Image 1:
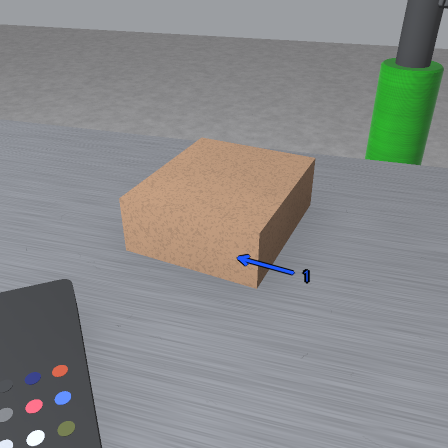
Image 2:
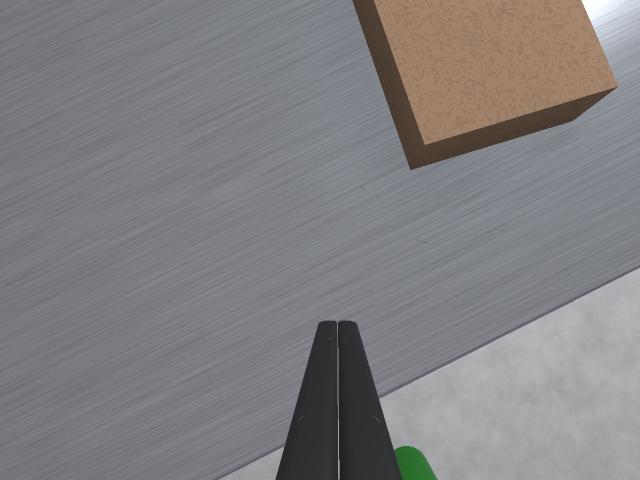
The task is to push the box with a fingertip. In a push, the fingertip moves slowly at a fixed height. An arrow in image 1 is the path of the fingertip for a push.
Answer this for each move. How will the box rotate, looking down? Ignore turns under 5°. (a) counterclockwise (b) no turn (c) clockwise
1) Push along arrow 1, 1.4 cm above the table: c
